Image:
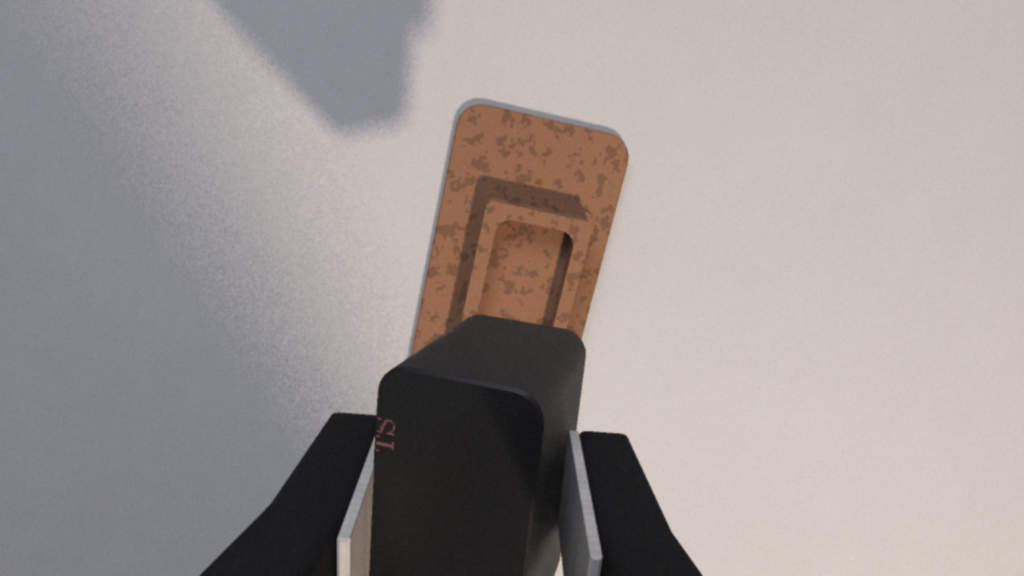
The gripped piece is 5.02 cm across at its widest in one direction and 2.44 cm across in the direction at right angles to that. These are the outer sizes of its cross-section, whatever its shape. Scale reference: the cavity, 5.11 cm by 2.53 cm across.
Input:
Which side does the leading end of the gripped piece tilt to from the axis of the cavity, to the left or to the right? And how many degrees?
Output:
Right, 17 degrees
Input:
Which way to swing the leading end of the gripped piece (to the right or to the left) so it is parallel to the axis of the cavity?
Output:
Left
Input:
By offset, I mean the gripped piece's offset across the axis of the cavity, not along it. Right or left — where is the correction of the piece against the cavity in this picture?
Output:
Right
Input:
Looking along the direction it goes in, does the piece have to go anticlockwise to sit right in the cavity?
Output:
No
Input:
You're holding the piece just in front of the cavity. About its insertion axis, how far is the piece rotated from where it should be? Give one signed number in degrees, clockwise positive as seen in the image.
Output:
-7°
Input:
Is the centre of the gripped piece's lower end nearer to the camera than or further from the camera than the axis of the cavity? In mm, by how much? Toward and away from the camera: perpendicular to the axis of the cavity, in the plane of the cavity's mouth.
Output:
Further, 0.3 mm
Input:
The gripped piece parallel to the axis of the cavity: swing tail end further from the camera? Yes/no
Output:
Yes
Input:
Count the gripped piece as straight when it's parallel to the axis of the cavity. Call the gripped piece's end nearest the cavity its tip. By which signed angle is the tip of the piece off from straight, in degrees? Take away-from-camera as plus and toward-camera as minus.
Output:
+6°
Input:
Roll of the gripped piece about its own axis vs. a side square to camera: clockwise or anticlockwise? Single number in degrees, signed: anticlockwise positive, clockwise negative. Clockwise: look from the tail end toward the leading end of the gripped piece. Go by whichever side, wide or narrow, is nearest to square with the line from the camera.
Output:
26
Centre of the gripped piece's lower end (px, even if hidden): (510, 447)
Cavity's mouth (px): (519, 301)
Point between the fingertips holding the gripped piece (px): (476, 470)
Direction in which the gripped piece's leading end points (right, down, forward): [0.27, -0.18, 0.94]
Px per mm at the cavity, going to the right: 3.1
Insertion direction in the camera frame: [-0.04, -0.27, 0.96]
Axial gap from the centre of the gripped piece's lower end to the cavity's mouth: 94.2 mm
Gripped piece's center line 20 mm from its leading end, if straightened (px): (514, 508)
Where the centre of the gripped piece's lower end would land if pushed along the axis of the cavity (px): (500, 304)
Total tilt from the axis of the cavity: 18 degrees
